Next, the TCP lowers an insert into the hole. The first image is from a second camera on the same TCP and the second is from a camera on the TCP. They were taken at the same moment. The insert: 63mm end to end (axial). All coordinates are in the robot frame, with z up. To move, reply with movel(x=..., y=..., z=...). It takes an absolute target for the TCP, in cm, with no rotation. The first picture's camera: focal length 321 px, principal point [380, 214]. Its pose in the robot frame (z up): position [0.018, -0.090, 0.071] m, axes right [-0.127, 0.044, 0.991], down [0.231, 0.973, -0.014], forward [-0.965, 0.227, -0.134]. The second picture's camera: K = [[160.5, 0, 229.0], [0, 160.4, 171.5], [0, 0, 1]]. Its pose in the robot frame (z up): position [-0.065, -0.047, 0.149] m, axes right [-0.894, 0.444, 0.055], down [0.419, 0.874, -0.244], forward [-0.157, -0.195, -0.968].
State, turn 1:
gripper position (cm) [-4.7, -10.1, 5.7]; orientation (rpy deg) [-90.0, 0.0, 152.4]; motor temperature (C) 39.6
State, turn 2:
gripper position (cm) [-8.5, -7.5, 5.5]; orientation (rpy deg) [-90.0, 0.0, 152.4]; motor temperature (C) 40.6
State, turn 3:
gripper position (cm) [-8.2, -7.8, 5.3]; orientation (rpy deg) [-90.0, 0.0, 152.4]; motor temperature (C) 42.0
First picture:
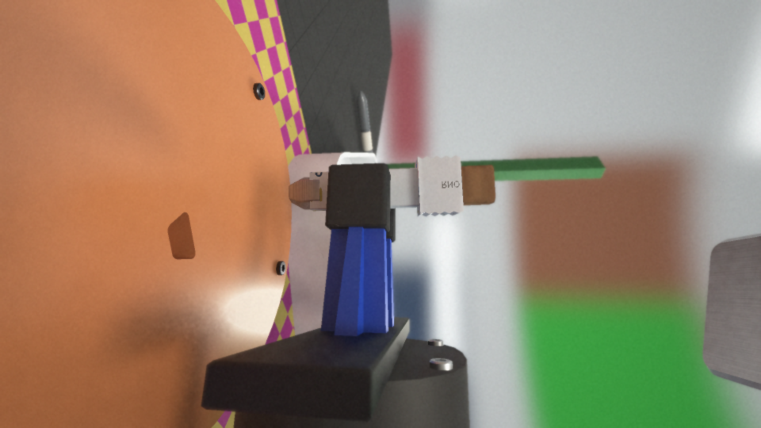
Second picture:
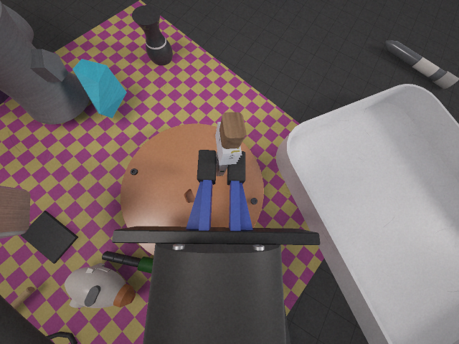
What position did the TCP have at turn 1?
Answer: [-4.7, -10.1, 5.7]
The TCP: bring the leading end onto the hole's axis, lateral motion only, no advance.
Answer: movel(x=-5.3, y=-7.2, z=5.3)
